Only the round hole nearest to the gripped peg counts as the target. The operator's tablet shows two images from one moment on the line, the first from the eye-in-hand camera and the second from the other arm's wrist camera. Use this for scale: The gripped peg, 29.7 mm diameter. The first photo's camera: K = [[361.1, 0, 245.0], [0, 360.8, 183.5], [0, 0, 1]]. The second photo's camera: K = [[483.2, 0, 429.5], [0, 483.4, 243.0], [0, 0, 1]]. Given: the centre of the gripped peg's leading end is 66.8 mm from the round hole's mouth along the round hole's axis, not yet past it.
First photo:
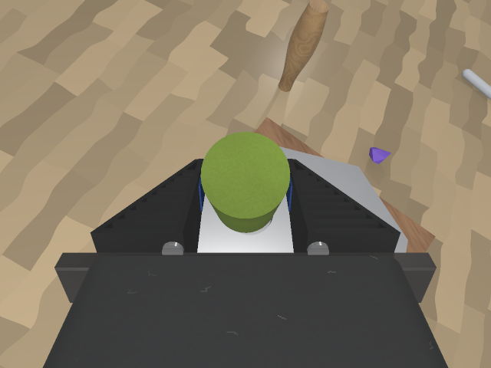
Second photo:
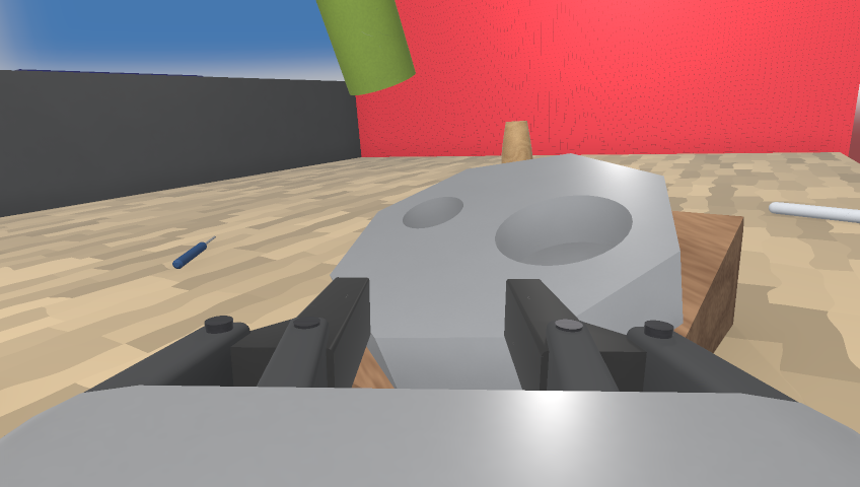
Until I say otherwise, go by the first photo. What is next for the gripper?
Shift the gripped peg 3.0 mm right and 4.9 mm toward the top of the picture. Then slide it straight in.
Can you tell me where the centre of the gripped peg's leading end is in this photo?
(245, 202)
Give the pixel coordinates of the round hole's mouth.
(250, 211)
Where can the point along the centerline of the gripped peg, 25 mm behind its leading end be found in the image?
(245, 192)
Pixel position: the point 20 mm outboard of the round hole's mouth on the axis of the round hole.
(250, 206)
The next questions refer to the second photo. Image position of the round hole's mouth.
(432, 211)
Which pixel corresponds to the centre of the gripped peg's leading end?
(382, 83)
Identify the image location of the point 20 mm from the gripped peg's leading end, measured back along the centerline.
(366, 34)
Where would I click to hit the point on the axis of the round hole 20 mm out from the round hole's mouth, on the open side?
(421, 175)
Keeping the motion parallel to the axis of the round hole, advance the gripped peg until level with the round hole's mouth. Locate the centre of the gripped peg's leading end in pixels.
(426, 217)
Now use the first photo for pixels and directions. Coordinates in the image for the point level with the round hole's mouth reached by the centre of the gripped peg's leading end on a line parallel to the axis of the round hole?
(245, 218)
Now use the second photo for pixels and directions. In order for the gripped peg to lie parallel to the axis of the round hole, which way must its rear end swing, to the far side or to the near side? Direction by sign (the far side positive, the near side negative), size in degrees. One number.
0
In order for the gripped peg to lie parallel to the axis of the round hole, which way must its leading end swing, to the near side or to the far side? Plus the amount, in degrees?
0°
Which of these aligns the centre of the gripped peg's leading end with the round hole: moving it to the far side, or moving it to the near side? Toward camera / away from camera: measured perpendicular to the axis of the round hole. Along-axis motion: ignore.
Far side
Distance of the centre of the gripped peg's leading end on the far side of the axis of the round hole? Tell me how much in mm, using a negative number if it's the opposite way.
-4.3
